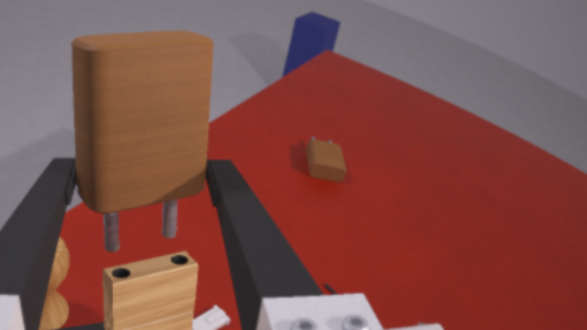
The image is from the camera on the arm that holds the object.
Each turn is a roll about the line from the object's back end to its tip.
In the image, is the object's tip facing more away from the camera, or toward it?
Away

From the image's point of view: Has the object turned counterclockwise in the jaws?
Yes
